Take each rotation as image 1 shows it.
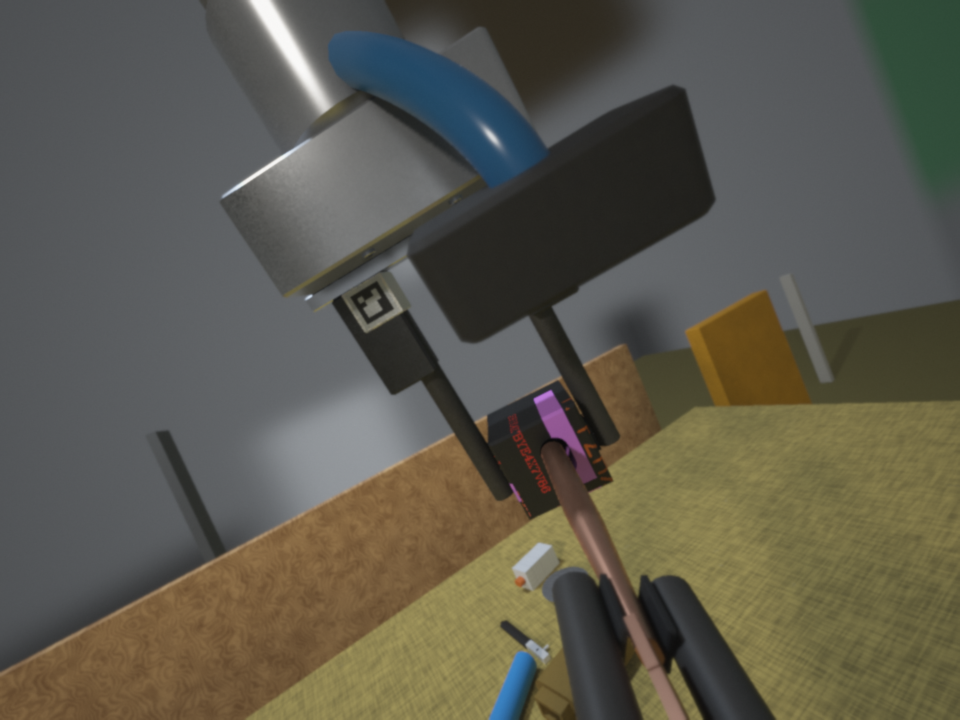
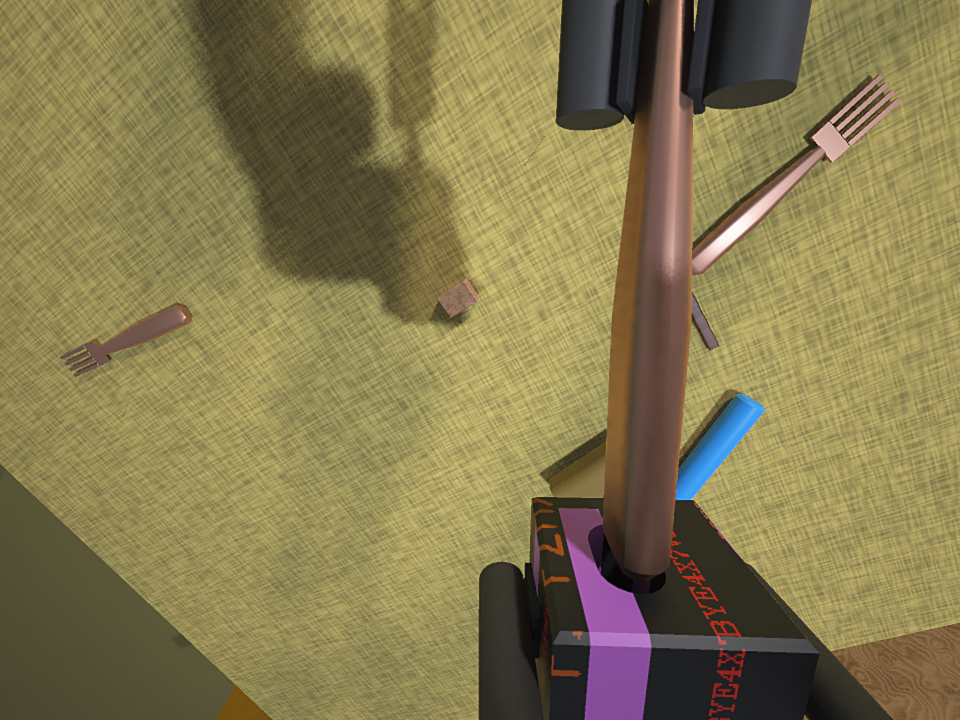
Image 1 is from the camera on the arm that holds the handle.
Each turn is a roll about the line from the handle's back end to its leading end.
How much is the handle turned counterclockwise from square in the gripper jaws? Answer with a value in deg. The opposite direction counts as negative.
30
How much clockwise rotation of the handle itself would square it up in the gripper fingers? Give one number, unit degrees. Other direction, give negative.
30
